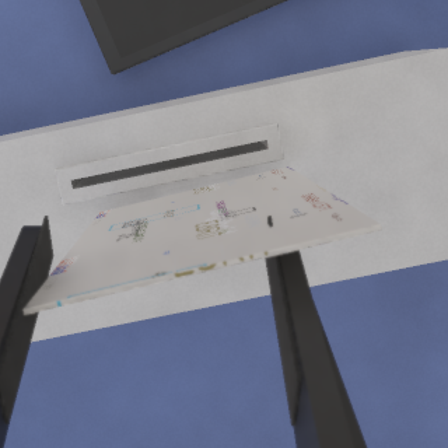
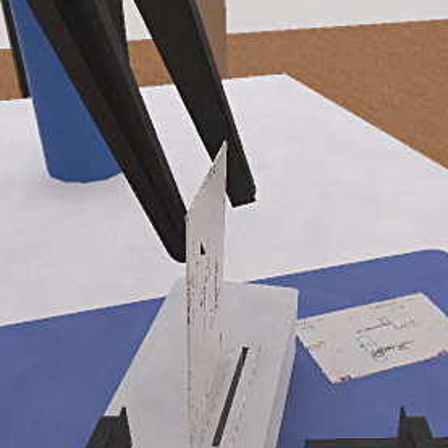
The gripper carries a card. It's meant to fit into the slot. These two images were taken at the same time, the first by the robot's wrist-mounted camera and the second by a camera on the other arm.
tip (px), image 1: x=193, y=190
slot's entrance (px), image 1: x=169, y=164
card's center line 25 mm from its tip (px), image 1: x=195, y=205
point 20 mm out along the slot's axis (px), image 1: x=168, y=176
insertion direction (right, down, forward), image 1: [0.01, -0.13, 0.99]
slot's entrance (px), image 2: x=231, y=392
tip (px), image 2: x=206, y=397
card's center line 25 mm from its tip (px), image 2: x=206, y=344
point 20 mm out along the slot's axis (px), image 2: x=230, y=349
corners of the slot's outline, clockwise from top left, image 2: x=242, y=346, x=249, y=347, x=218, y=447, x=211, y=446
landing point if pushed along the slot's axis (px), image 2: x=206, y=398
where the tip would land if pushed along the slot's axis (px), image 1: x=193, y=190

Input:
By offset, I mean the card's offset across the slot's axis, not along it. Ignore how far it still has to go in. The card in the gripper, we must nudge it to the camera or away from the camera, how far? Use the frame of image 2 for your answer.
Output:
Away from the camera, 2.9 mm.

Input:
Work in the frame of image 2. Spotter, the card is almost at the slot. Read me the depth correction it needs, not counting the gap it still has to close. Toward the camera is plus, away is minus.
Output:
-2.9 mm

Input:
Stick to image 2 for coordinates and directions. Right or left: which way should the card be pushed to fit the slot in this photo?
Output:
It should be pushed to the right.

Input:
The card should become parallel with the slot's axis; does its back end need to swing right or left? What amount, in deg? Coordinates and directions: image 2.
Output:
left, 3 deg

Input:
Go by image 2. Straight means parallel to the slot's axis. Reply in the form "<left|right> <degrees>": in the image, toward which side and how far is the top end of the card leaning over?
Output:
right 3

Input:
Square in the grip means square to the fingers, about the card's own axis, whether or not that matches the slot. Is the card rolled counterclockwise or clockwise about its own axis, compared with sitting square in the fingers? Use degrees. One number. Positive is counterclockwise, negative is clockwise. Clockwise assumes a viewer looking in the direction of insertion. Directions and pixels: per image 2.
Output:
14

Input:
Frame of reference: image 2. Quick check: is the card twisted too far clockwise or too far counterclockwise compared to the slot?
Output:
counterclockwise

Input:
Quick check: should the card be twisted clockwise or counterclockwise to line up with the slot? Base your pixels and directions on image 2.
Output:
clockwise

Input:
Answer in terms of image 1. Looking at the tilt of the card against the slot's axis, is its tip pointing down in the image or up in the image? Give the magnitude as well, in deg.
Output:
down, 3 deg

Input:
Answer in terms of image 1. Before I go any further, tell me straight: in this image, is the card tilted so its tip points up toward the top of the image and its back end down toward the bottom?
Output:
No
